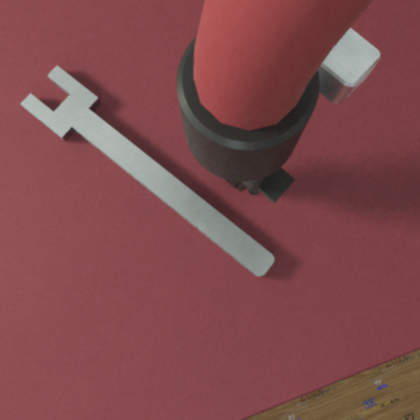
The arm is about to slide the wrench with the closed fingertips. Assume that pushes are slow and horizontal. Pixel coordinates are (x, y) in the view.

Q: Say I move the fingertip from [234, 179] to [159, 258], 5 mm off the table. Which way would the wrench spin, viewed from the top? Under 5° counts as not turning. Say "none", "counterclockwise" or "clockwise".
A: clockwise
